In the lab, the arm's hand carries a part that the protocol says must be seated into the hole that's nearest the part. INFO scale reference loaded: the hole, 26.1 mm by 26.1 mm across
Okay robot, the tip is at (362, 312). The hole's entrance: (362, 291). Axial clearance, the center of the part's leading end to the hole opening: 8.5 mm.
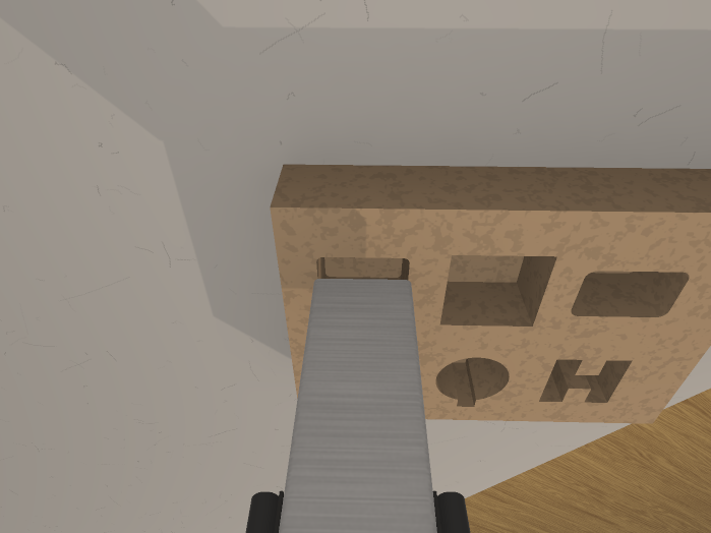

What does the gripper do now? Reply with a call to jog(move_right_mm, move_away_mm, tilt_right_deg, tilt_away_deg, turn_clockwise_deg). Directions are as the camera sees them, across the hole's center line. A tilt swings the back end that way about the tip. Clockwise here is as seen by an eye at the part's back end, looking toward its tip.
jog(0.0, 0.0, 0, 0, 0)

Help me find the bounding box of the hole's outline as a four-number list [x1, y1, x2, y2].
[316, 257, 410, 321]

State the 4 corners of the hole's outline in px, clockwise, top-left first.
(316, 257), (410, 258), (404, 321), (320, 320)

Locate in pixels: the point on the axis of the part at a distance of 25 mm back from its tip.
(360, 392)

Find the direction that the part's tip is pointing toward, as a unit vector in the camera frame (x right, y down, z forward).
[0.02, -0.60, 0.80]

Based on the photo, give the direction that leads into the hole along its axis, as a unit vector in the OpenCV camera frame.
[0.02, -0.61, 0.80]

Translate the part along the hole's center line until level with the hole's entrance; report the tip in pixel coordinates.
(362, 291)

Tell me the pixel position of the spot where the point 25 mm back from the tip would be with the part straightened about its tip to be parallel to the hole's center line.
(360, 392)

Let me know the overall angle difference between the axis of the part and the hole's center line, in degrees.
0
